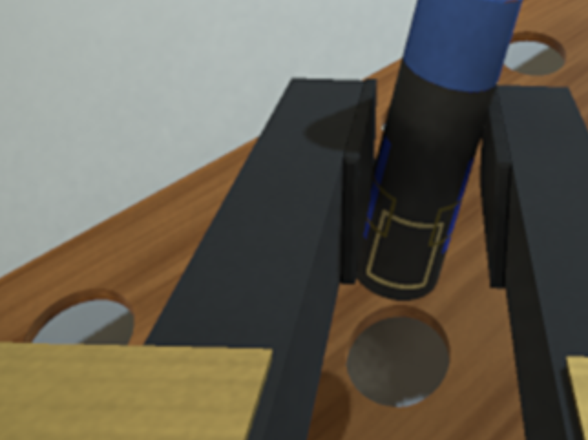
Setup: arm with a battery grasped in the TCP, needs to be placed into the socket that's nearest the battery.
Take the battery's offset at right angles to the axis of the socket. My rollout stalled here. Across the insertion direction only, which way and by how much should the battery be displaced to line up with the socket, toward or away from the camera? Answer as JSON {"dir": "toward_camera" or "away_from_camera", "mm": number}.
{"dir": "toward_camera", "mm": 5}

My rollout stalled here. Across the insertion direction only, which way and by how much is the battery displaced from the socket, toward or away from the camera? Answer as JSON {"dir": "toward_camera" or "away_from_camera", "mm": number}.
{"dir": "away_from_camera", "mm": 5}

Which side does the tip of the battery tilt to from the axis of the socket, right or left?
Left

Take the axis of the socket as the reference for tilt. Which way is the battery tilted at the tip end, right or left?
Left

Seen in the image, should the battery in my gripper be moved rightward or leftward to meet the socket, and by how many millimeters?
Rightward, 1 mm

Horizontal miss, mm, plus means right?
-1 mm

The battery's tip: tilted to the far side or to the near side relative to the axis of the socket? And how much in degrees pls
Near side, 13 degrees

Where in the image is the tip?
[394, 268]

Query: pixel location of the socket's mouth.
[398, 352]

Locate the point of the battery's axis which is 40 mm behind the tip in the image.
[457, 41]

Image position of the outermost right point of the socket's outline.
[450, 351]

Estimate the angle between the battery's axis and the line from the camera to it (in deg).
50 degrees

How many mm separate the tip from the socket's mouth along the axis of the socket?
14 mm

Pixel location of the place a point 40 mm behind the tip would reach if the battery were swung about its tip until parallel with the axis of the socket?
[395, 72]

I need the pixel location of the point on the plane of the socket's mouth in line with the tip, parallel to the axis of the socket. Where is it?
[393, 323]
